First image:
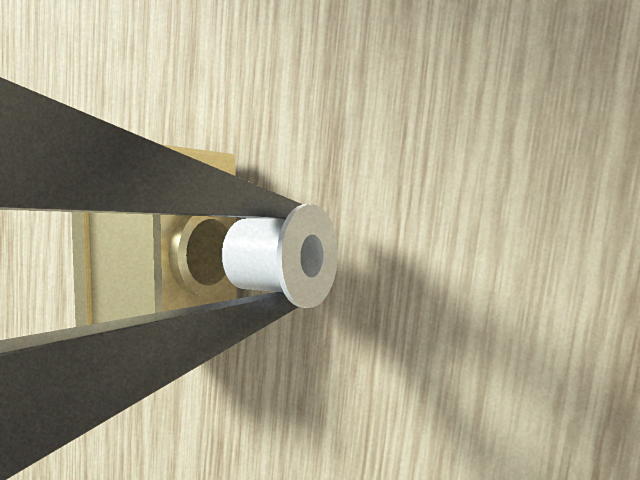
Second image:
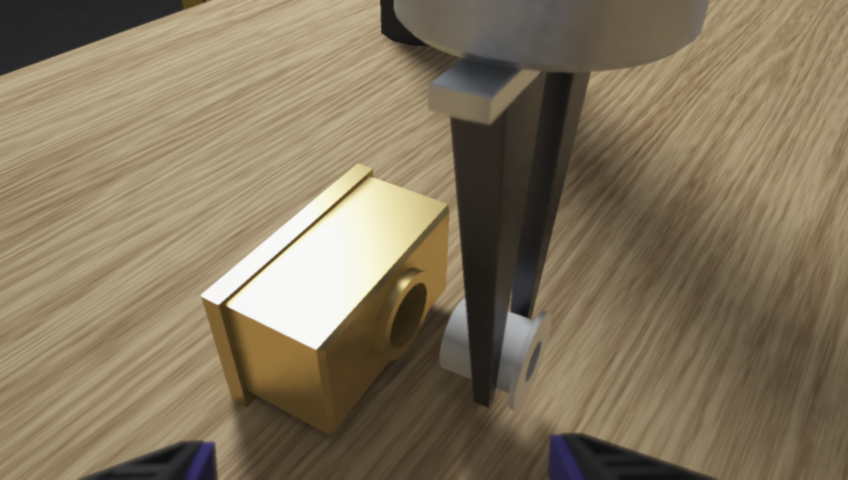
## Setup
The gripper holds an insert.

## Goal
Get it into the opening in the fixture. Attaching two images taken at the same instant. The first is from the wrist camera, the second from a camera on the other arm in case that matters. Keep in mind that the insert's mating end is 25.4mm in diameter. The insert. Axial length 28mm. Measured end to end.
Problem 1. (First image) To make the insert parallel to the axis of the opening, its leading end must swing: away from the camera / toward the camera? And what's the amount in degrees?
toward, 2°

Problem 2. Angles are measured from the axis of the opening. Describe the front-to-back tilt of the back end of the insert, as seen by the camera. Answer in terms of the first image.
Leaning toward the camera

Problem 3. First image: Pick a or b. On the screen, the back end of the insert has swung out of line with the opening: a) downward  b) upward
b

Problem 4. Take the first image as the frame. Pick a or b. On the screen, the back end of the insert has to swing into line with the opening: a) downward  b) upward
a
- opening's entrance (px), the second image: (409, 316)
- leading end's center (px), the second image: (456, 332)
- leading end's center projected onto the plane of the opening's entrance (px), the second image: (409, 312)
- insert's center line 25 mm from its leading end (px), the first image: (304, 255)
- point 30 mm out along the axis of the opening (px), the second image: (485, 349)
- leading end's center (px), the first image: (246, 253)

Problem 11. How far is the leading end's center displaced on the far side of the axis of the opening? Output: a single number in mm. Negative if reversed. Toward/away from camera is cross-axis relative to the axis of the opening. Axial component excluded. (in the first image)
-1.4
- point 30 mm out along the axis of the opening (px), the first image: (275, 257)
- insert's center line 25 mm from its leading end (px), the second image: (524, 358)
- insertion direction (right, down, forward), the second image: [-0.87, -0.33, 0.37]
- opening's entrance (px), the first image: (210, 252)
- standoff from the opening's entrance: 18.5 mm
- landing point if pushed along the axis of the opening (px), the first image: (208, 250)
